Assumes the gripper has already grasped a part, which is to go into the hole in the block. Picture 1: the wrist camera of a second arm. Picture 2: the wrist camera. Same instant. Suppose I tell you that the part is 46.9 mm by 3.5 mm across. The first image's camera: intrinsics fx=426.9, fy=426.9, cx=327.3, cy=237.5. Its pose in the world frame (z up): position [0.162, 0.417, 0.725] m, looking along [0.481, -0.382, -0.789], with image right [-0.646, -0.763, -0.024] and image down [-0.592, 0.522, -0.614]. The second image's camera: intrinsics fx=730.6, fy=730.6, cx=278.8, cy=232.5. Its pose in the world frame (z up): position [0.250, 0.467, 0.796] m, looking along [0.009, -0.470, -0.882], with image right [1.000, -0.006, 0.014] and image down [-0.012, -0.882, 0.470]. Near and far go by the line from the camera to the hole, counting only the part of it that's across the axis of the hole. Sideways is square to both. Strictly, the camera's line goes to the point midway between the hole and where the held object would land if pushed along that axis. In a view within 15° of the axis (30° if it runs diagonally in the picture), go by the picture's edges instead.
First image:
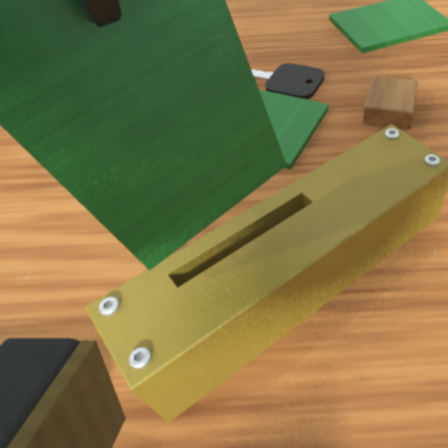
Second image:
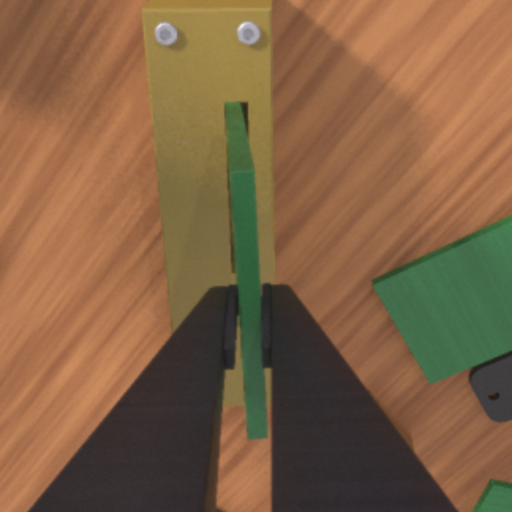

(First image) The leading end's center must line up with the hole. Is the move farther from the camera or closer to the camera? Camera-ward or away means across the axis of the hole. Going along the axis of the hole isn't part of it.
farther
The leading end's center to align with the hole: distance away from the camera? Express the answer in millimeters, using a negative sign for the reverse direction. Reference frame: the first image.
1.4
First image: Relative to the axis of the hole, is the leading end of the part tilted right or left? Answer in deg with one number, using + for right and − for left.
9.6
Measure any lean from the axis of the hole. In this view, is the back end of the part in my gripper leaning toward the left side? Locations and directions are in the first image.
Yes
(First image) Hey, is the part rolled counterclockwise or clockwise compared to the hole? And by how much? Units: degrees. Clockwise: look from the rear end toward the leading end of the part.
counterclockwise, 1.3°
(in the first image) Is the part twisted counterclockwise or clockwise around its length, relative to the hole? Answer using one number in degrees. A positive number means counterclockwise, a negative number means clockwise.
1.3
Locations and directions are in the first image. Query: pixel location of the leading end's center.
[219, 212]
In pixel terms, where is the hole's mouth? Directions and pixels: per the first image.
[244, 236]
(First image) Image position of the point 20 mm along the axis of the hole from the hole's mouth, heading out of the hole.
[231, 190]
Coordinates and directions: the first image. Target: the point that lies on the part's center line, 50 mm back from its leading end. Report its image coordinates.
[111, 43]
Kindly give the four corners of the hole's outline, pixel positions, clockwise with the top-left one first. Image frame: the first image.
[167, 274], [302, 192], [313, 202], [177, 287]
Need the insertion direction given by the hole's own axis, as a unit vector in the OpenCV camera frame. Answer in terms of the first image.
[0.02, 0.61, 0.79]
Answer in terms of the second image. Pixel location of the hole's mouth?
[239, 192]
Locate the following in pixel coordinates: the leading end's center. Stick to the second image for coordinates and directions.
[237, 198]
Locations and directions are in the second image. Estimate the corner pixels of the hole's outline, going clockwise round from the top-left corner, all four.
[224, 102], [247, 102], [252, 273], [231, 273]
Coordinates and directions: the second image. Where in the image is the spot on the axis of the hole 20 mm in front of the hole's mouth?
[236, 228]
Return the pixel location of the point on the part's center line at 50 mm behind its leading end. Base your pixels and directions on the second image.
[247, 279]
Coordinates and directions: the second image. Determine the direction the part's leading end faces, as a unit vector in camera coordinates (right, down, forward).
[-0.09, -0.33, 0.94]
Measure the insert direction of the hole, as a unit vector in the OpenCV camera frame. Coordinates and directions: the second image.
[-0.01, -0.47, 0.88]
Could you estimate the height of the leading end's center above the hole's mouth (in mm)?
14.6 mm
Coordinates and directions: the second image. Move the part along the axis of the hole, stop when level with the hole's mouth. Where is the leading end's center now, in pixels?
[240, 174]
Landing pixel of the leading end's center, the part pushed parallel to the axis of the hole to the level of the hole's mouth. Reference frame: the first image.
[229, 244]
